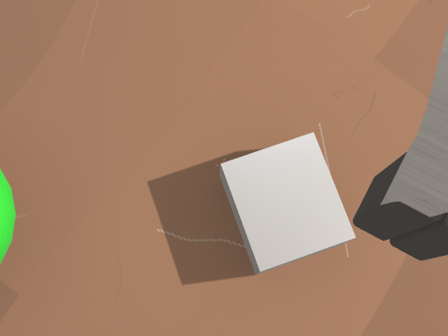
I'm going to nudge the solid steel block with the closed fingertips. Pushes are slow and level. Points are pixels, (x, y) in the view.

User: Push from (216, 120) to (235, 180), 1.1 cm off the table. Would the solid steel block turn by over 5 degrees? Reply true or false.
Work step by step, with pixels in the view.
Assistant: In the view, it goes mostly down.
The center of mass is at (284, 204).
The push's line passes left of the center of mass.
Pushing down, left of the center of mass, turns it counterclockwise.
Answer: true
